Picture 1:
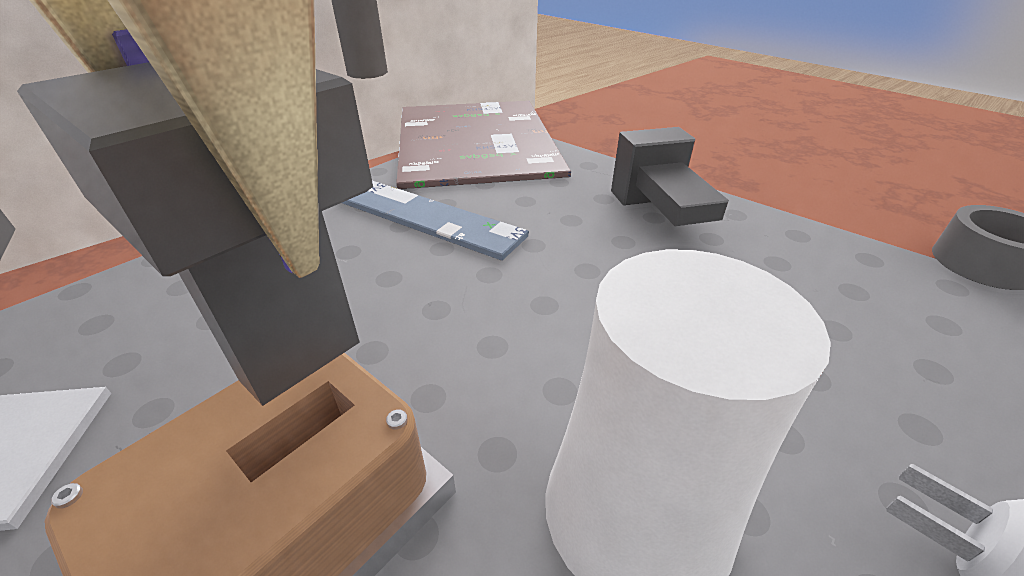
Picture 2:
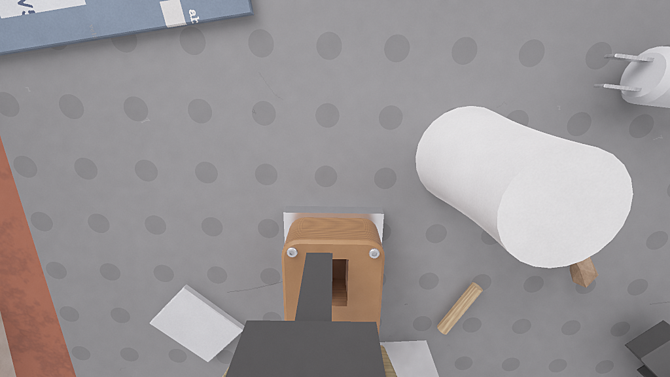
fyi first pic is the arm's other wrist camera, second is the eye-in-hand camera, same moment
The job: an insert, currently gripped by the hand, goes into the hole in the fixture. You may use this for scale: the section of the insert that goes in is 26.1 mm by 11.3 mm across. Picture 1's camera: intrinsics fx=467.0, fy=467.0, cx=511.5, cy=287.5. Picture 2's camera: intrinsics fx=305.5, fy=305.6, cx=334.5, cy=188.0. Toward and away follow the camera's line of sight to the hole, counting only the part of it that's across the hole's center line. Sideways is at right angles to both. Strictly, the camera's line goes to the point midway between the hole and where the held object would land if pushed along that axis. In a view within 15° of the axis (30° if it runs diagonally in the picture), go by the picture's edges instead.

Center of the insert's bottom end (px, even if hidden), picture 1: [302, 362]
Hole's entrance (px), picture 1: [293, 426]
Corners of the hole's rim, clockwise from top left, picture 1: [225, 450], [328, 381], [355, 405], [250, 482]
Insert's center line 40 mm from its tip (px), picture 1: [245, 223]
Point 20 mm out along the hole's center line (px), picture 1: [265, 371]
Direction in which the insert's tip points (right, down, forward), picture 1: [0.00, 0.78, 0.63]
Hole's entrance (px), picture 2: [335, 283]
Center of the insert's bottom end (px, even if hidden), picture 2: [319, 277]
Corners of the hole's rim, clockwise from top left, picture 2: [323, 259], [348, 259], [347, 306], [323, 305]
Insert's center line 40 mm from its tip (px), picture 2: [313, 351]
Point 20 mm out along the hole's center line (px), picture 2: [335, 312]
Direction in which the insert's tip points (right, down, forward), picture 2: [0.00, -0.32, 0.95]
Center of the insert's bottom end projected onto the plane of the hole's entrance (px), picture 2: [320, 265]
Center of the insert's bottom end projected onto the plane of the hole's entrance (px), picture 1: [312, 387]

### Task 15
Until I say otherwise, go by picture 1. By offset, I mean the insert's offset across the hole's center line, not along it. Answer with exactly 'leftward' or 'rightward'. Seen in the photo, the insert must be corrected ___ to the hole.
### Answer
leftward

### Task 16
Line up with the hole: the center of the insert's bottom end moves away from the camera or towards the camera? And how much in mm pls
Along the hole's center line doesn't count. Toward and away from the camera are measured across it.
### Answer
Towards, 9.4 mm
